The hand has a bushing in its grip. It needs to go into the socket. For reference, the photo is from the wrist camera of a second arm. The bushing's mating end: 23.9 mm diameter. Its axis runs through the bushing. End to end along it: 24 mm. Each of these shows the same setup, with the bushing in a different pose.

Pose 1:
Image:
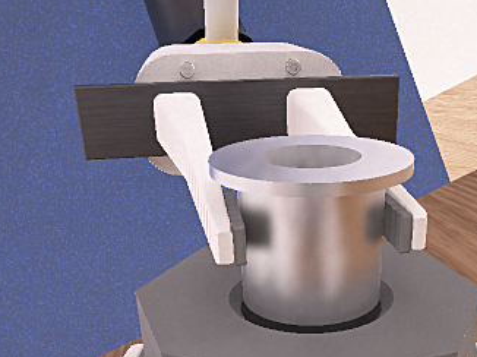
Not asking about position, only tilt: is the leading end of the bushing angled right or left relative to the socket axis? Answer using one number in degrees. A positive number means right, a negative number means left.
0
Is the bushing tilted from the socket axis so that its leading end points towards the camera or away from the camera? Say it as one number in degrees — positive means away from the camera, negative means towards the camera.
0
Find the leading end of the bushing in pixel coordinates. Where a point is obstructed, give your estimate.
(311, 294)
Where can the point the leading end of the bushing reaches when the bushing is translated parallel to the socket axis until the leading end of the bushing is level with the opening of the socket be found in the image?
(311, 294)

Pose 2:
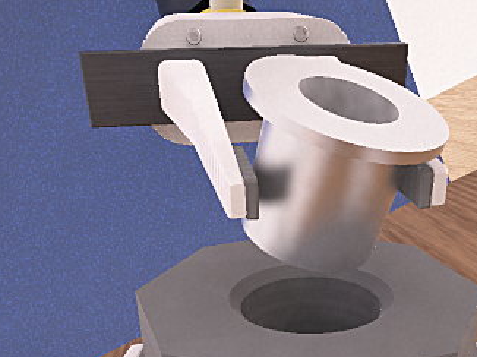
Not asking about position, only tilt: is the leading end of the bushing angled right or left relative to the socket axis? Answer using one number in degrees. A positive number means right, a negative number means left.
-15
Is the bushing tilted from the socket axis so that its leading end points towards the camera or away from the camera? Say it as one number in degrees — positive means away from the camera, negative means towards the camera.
+12
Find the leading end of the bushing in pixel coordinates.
(308, 230)
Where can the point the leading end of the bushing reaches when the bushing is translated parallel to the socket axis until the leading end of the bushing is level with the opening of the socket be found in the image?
(308, 282)

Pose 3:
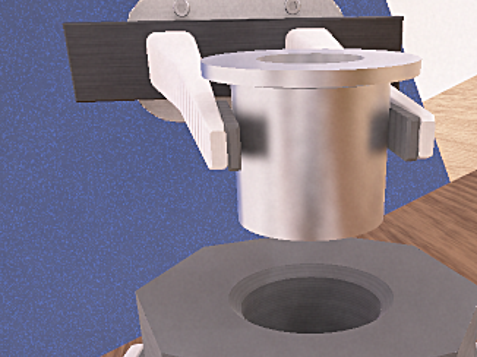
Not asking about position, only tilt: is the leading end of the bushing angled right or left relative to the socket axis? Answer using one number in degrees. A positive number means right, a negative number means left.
0
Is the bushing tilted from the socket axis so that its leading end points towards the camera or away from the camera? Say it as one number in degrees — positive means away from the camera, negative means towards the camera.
0
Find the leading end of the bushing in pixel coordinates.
(310, 215)
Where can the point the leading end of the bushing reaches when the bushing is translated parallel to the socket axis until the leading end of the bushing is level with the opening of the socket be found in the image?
(311, 294)

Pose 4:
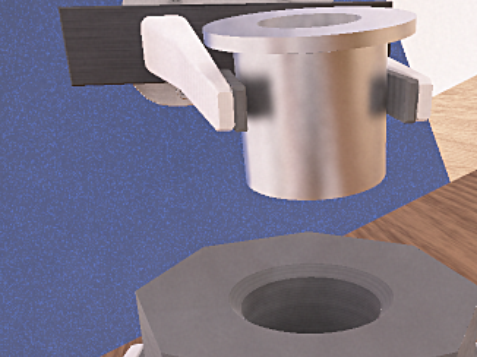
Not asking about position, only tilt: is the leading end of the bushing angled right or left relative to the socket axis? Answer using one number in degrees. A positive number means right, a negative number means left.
+2
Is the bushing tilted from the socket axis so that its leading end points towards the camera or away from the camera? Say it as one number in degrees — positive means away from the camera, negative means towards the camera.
+4
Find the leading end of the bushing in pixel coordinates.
(315, 174)
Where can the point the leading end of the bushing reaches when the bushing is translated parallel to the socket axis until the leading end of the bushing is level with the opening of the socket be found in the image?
(315, 277)

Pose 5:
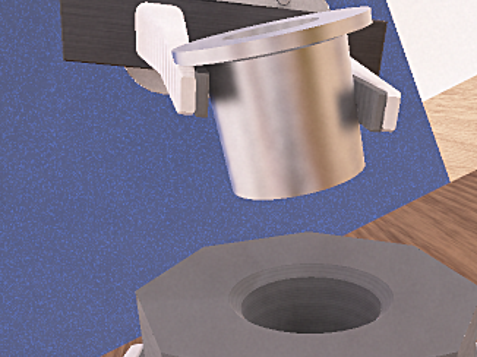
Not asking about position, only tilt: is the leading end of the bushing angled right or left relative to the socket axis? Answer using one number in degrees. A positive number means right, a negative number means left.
+10
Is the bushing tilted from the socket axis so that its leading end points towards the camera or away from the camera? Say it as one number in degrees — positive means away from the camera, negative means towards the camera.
+1
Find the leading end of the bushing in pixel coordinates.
(298, 175)
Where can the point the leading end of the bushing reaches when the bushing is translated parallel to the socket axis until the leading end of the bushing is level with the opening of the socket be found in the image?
(299, 269)

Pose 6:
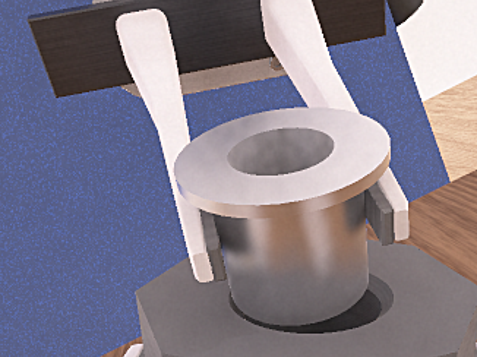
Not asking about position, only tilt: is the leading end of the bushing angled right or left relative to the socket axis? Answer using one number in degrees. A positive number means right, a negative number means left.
+6
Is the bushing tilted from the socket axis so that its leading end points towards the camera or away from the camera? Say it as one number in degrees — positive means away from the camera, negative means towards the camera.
+12
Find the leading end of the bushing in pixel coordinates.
(299, 281)
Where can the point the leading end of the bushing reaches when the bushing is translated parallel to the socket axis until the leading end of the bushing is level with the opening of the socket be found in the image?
(299, 296)

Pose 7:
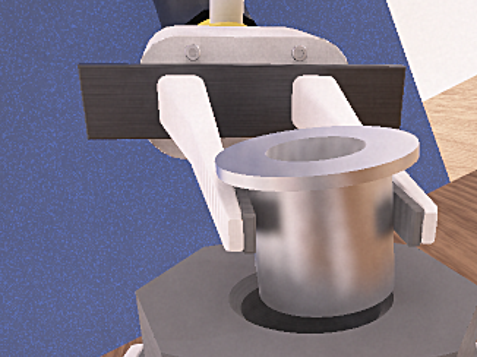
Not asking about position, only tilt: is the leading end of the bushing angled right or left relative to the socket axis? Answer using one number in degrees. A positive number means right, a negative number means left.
+5
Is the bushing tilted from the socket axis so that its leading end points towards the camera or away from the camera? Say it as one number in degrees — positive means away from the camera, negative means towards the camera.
+1
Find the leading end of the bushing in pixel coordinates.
(326, 285)
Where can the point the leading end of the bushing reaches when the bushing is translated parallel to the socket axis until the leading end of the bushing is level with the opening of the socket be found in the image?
(326, 291)

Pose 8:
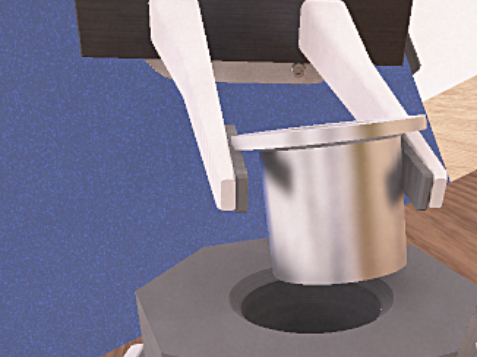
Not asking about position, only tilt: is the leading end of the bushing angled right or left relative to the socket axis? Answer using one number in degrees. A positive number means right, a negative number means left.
+6
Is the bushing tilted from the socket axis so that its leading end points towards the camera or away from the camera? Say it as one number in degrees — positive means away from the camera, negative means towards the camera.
-9
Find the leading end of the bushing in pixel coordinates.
(339, 266)
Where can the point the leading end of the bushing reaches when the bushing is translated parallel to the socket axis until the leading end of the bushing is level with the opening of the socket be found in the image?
(339, 284)
